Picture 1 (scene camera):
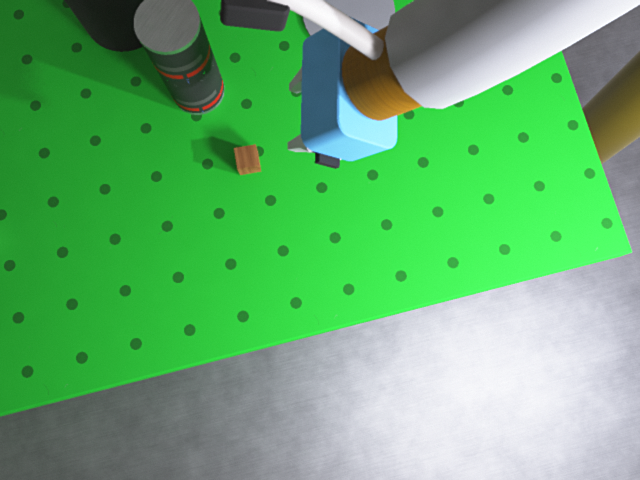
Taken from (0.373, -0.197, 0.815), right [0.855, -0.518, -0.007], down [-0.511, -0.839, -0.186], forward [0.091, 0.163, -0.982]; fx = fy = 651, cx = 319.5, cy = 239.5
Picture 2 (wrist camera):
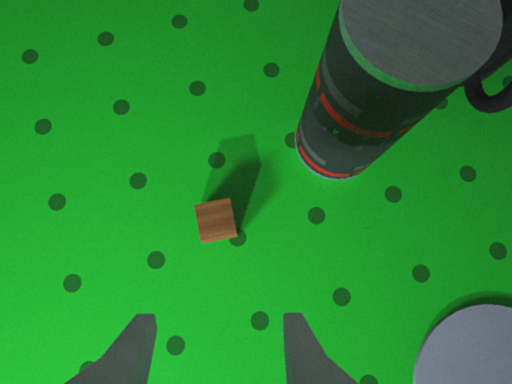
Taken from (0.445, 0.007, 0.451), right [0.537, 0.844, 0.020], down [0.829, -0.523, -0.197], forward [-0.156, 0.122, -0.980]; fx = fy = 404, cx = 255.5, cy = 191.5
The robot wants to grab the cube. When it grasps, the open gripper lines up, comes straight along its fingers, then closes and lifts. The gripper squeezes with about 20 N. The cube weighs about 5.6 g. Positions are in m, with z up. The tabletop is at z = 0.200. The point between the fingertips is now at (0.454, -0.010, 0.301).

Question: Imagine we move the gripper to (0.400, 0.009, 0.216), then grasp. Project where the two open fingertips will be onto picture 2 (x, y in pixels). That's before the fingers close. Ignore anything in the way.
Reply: (172, 205) and (248, 205)

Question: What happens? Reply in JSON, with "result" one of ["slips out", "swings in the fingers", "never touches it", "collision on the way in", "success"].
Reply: {"result": "success"}

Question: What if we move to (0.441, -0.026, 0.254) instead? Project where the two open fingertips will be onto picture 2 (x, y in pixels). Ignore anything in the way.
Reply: (135, 303) and (232, 302)

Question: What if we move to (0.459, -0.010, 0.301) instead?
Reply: (163, 334) and (290, 333)
